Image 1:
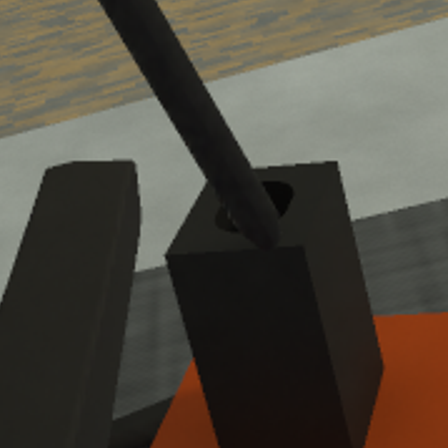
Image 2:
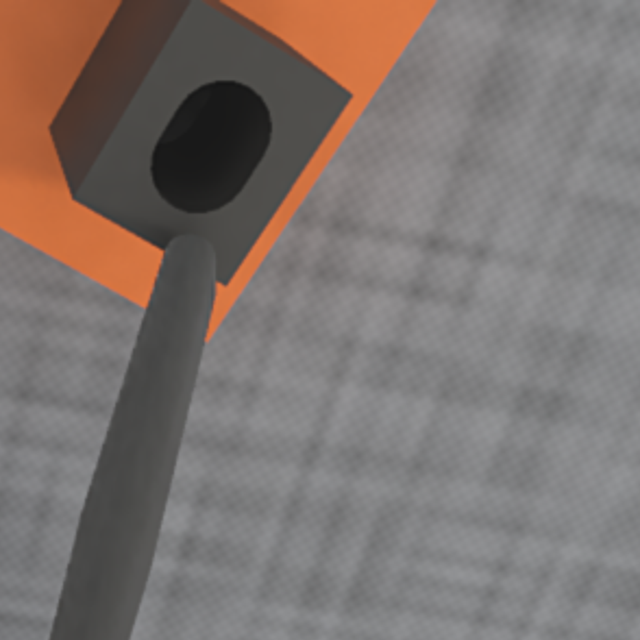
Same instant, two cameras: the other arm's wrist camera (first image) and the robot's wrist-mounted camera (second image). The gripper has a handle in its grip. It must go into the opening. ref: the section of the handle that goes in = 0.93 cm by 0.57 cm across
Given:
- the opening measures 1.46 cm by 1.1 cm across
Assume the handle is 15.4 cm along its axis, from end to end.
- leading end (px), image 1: (266, 237)
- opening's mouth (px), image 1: (254, 205)
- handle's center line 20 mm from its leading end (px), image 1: (202, 129)
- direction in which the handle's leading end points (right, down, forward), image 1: [0.40, 0.78, 0.48]
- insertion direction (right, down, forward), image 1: [0.21, 0.92, 0.32]
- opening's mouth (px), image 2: (210, 148)
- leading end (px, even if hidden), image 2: (194, 259)
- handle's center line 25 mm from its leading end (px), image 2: (165, 362)
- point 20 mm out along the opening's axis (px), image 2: (244, 194)
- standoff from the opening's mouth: 1 mm
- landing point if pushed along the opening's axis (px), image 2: (192, 256)
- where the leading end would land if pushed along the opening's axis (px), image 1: (268, 243)

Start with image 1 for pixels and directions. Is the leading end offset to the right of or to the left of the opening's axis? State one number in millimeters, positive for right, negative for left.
1

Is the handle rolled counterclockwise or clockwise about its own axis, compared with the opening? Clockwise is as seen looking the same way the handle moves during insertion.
counterclockwise

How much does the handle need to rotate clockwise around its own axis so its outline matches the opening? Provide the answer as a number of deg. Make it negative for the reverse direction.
35.8

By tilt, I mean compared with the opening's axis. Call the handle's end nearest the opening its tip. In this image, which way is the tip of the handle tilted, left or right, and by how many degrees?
Right, 13.3 degrees

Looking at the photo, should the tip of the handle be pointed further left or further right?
It should be pointed further left.

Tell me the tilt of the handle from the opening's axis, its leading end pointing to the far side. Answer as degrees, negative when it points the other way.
9.6

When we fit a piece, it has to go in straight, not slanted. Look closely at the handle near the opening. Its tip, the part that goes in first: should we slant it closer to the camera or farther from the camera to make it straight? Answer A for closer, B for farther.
A

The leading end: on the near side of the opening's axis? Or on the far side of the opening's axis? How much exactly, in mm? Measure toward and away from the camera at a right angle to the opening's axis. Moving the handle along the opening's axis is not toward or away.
near side, 12 mm

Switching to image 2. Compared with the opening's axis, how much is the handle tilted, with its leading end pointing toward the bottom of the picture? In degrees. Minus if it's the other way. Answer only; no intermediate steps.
-7.6

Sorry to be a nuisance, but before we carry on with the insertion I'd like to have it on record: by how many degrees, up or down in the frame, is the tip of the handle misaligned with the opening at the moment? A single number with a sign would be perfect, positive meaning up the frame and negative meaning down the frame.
+7.6°
